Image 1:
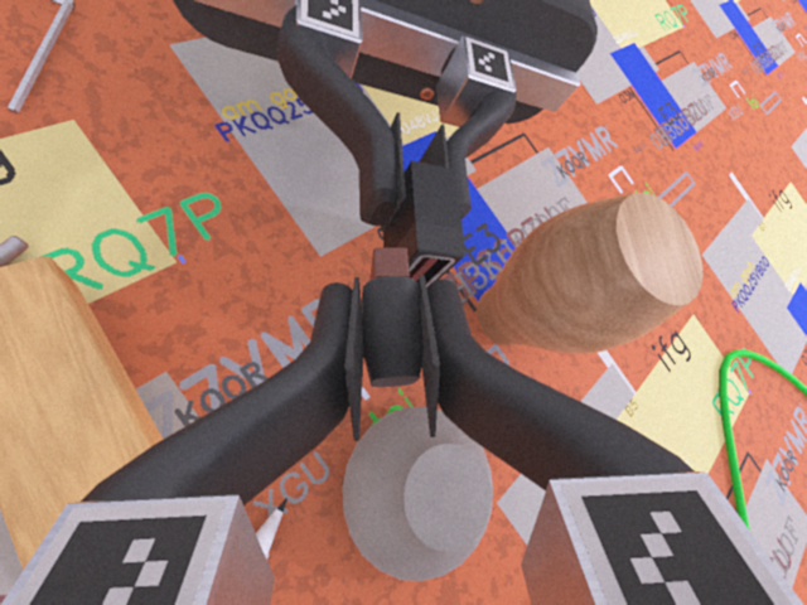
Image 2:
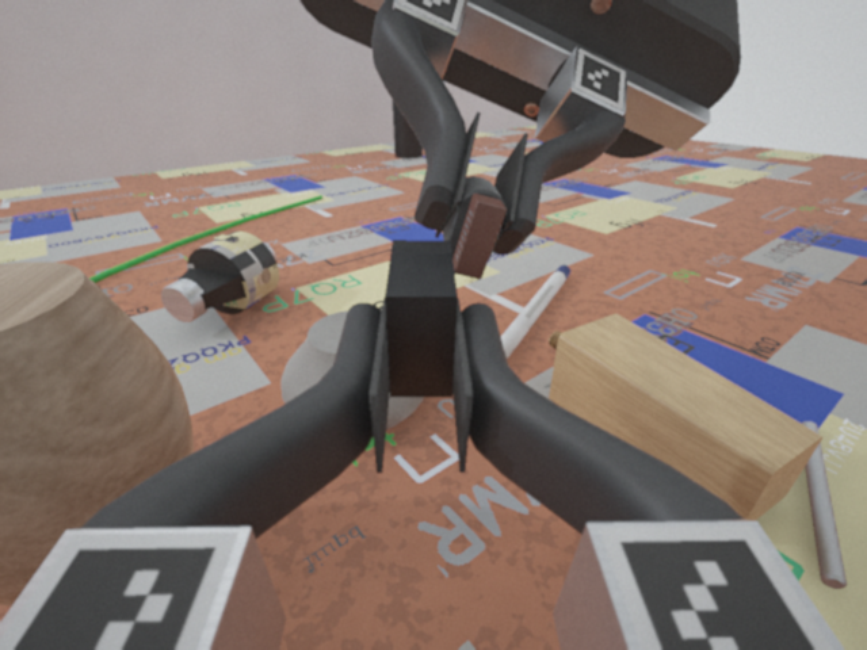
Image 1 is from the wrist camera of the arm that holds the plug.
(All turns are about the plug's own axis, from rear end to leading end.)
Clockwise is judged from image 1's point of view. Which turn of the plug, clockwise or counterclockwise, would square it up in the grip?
Counterclockwise
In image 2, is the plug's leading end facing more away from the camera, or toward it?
Toward
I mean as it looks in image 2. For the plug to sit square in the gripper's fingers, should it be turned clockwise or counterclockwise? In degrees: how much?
6° clockwise
